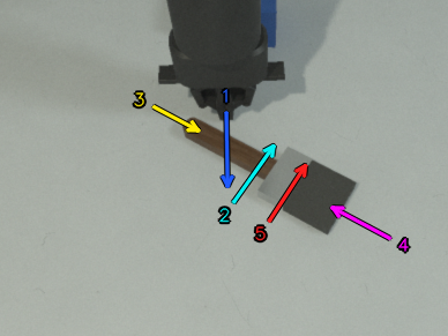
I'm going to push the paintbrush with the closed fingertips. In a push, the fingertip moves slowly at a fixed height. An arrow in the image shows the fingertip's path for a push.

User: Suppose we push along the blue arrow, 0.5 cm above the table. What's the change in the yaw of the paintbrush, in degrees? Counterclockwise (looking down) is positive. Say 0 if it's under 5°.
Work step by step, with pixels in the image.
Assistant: The push goes from (226, 112) to (227, 185).
In the image, it goes mostly down.
The center of mass is at (277, 173).
The push's line passes left of the center of mass.
Pushing down, left of the center of mass, turns it counterclockwise.
Answer: 38
